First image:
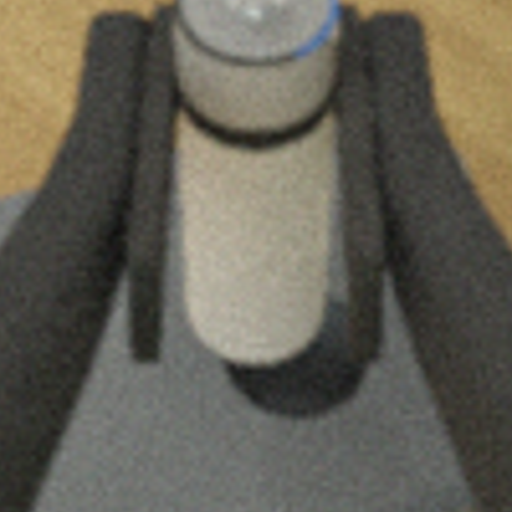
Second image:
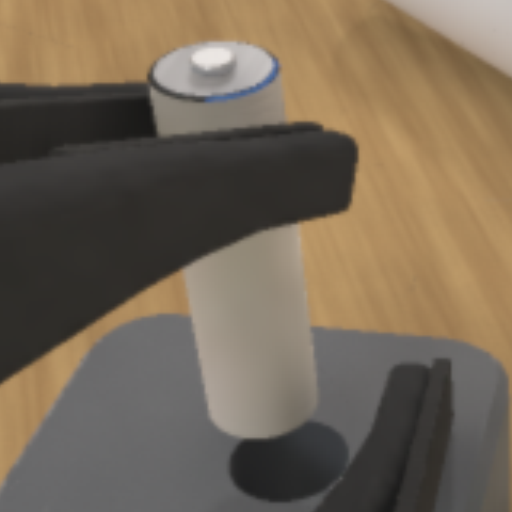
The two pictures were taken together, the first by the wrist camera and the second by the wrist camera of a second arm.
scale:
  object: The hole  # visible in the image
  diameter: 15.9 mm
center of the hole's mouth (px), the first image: (296, 351)
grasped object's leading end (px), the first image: (256, 303)
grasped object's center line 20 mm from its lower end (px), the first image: (256, 195)
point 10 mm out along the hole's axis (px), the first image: (297, 302)
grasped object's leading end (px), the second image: (264, 404)
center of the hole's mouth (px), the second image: (289, 459)
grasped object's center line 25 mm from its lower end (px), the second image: (241, 251)
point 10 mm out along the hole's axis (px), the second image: (281, 403)
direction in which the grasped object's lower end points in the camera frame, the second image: [-0.04, 0.80, 0.60]
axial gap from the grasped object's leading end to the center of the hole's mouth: 7 mm
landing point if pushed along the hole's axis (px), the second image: (270, 441)
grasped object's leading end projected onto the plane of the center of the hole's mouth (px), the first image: (256, 336)

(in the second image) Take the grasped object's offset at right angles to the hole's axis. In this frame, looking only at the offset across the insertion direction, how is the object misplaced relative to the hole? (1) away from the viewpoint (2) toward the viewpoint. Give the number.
1

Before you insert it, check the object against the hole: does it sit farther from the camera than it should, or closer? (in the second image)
Farther

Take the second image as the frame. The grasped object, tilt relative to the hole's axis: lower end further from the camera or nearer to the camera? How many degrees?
0°

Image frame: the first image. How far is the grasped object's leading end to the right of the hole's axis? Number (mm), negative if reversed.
-4

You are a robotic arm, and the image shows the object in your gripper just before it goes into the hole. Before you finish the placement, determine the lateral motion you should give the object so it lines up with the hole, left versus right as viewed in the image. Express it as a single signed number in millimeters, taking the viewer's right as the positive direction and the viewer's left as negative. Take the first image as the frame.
+4 mm
